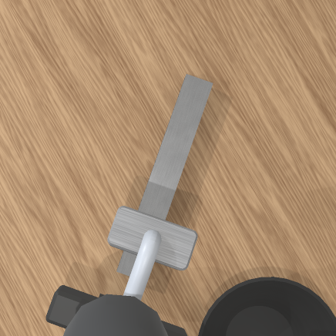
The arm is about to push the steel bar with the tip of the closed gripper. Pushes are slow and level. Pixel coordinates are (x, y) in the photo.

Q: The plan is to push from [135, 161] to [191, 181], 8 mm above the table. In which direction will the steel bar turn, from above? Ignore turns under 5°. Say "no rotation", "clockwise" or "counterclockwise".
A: clockwise
